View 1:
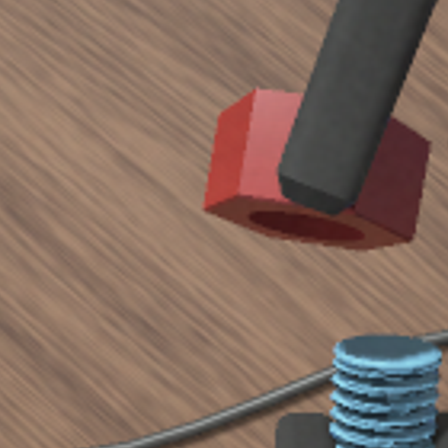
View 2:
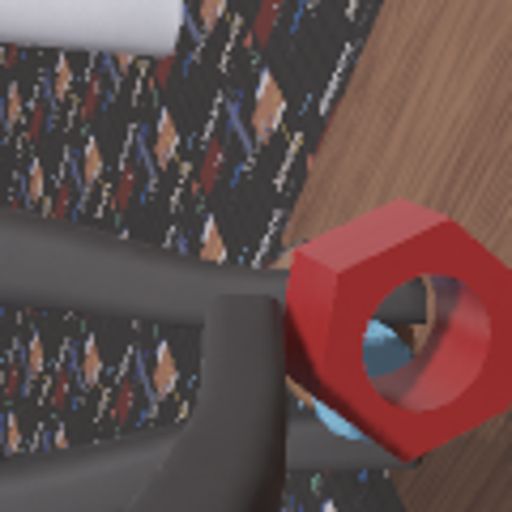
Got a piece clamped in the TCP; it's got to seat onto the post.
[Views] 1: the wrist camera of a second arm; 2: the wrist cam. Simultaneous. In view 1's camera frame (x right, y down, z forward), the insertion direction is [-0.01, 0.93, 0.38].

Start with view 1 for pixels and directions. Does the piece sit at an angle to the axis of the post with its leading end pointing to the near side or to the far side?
Near side
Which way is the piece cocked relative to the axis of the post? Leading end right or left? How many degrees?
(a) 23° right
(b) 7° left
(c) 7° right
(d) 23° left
b
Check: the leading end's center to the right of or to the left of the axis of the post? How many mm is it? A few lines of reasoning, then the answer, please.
Leading end at (306, 227), post at (387, 347)
Gap along the axis ≈ 12.8 mm
Pushed straight on, it lands at (302, 346)
Its miss has a component of 84.9 px left
Scale that way ≈ 9.29 px/mm
Offset = 84.9 / 9.29 = 9.1 mm
Answer: 9.1 mm left
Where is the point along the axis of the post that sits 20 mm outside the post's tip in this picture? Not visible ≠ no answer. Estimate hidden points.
(399, 155)
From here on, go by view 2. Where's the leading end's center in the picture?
(377, 314)
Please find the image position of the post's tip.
(367, 387)
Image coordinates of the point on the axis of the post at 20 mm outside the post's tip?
(388, 425)
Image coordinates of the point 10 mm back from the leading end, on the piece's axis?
(426, 342)
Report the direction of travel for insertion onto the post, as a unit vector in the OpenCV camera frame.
[-0.02, -0.14, 0.99]
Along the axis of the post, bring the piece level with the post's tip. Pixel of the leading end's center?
(364, 300)
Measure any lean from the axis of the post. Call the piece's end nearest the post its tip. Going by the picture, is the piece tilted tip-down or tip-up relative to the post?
tip-up
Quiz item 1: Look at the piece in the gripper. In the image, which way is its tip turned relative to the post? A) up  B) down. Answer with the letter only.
A
